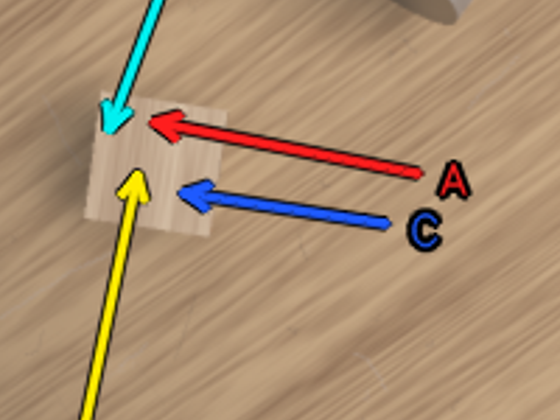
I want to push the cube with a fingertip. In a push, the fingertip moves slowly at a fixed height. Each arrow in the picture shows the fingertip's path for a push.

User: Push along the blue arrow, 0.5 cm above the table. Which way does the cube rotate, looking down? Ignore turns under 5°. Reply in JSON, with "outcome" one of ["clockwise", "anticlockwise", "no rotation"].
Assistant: {"outcome": "clockwise"}
